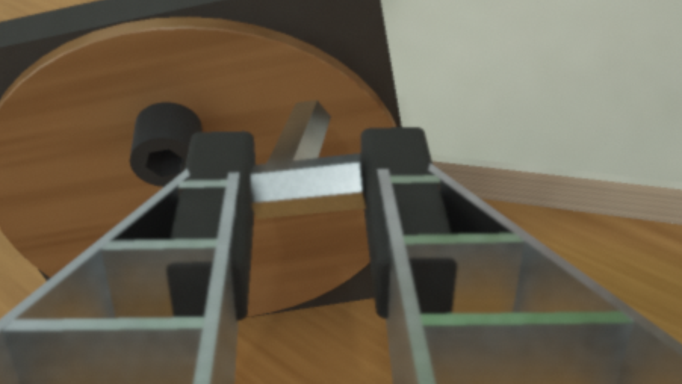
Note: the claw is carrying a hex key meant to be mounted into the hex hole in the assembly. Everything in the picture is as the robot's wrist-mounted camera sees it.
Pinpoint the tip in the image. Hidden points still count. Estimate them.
(310,118)

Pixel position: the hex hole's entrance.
(164,163)

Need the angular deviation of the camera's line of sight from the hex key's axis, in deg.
18.9°

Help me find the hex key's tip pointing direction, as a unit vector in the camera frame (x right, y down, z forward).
[0.17, -0.33, 0.93]

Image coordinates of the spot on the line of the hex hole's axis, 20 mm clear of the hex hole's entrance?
(156,239)

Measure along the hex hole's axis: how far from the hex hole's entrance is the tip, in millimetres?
3 mm

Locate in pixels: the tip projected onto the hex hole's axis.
(163,173)

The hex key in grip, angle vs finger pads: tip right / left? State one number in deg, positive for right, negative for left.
+7.6

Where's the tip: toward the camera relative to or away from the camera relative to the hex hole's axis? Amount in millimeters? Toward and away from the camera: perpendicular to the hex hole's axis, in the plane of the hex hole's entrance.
Toward, 16 mm

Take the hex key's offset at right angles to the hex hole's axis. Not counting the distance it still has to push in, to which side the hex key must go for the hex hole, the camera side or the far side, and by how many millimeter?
To the far side, 16 mm.

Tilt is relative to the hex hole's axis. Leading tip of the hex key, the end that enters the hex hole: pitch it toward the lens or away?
Toward the lens

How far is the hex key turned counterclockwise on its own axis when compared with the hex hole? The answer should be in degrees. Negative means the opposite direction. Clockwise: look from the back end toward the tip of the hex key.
-1.1

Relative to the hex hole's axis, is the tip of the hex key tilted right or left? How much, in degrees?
Right, 11.6°

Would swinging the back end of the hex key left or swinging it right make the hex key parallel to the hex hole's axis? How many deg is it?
Right, 11.6°
